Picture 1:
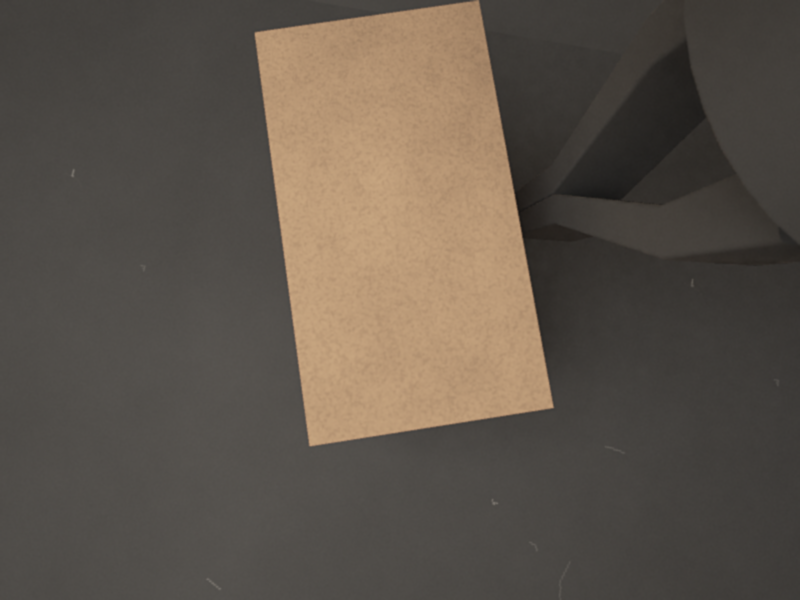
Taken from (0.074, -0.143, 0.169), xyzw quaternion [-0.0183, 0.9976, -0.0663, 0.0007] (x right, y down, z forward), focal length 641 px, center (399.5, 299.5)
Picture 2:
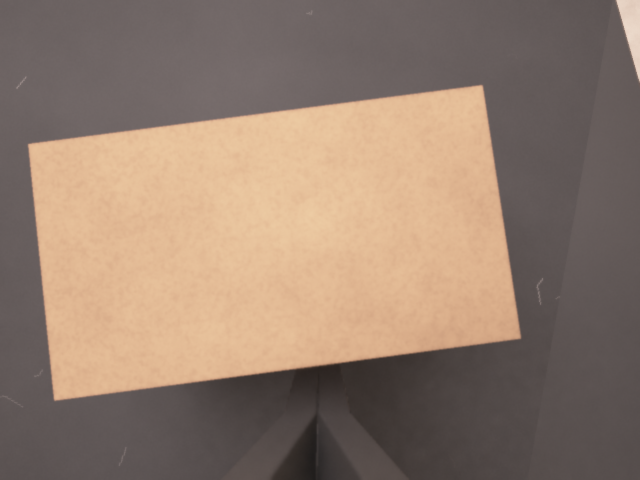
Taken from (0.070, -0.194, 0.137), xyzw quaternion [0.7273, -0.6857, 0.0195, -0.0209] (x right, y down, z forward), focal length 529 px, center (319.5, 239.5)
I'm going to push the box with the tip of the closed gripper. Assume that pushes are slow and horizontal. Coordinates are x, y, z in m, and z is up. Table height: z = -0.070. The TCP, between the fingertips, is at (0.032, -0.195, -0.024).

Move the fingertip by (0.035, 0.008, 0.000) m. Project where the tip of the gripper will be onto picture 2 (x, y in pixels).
(296, 278)

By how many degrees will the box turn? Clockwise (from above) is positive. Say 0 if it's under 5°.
0

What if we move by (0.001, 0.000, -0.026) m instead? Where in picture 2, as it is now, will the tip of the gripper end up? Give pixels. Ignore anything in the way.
(318, 375)

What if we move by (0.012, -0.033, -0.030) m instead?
(413, 350)

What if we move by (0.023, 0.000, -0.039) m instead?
(322, 311)

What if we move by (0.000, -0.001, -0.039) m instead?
(320, 372)
